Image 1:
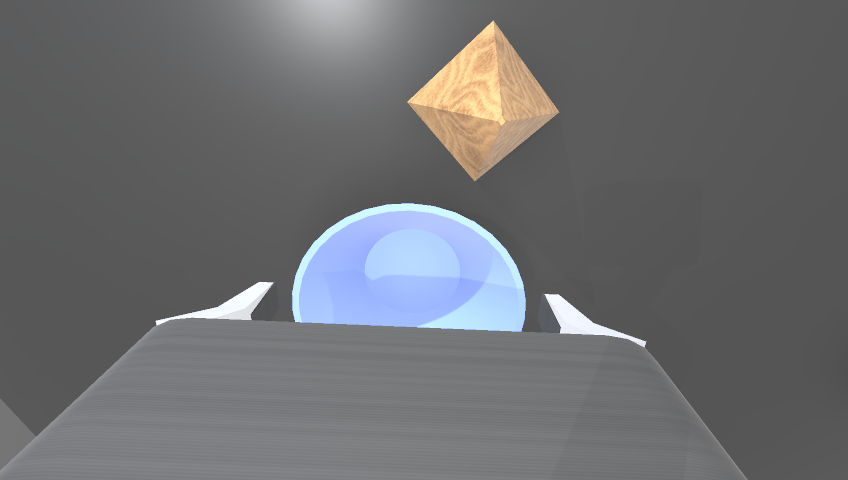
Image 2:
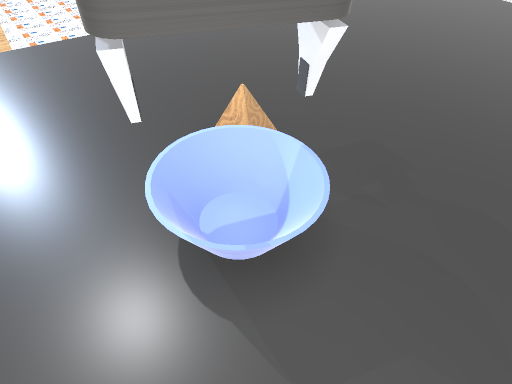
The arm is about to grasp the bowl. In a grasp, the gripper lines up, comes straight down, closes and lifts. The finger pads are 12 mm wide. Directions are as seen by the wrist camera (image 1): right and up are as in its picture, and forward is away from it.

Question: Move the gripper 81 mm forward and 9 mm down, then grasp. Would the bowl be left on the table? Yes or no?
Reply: Yes

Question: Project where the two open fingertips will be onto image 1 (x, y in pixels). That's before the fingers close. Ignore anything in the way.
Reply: [326, 290] and [500, 297]

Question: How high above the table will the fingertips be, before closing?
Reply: 13 mm

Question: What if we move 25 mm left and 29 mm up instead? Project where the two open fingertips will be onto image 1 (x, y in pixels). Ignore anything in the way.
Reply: [215, 223] and [477, 234]

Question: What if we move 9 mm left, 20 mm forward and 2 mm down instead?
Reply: [275, 293] and [507, 303]
